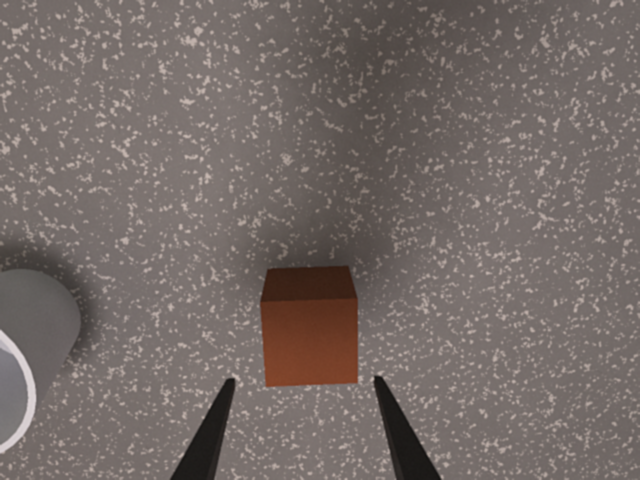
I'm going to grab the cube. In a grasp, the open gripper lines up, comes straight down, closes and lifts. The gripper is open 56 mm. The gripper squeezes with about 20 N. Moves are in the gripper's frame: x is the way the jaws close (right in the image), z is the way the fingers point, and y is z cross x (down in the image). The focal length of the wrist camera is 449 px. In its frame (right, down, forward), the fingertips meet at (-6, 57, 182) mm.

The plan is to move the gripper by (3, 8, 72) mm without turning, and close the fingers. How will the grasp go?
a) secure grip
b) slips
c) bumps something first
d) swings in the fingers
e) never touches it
a

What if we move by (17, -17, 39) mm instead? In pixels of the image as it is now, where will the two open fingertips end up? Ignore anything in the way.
(281, 302) and (397, 301)

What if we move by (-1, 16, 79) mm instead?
(254, 325) and (350, 324)

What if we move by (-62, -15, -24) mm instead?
(38, 388) and (205, 385)

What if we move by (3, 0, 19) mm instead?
(248, 356) and (374, 354)

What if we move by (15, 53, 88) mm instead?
(283, 373) and (372, 371)

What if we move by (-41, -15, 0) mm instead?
(126, 349) and (270, 347)

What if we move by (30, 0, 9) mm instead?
(310, 368) and (441, 366)

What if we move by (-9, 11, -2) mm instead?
(212, 409) and (350, 407)
